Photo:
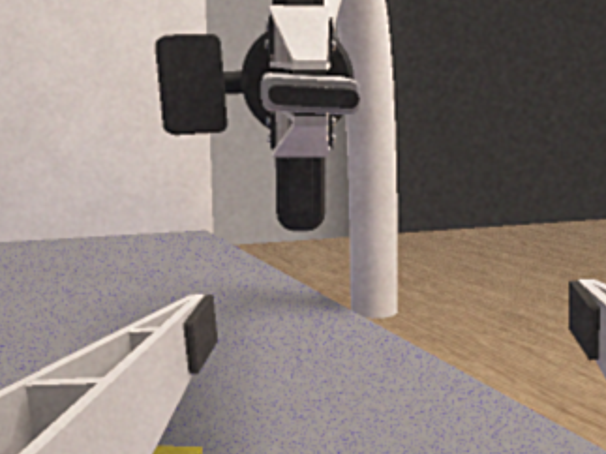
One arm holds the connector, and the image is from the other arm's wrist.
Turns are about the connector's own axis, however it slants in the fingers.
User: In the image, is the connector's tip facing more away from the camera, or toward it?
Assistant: Toward
